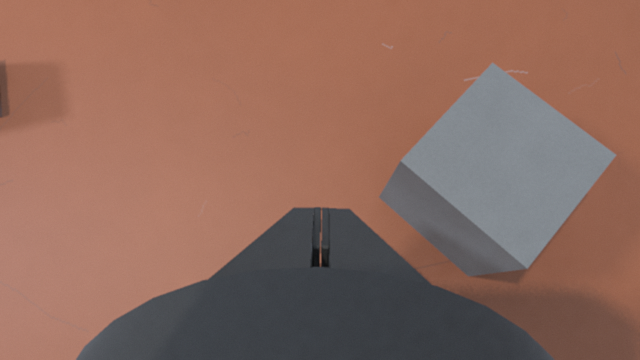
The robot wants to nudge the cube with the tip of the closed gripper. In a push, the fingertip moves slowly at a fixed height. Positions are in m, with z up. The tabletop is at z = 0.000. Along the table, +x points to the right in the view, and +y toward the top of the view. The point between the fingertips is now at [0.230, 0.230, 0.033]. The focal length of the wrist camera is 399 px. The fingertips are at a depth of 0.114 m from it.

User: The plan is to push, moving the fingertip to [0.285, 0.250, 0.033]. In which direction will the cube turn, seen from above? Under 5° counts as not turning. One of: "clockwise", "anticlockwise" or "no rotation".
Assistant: clockwise
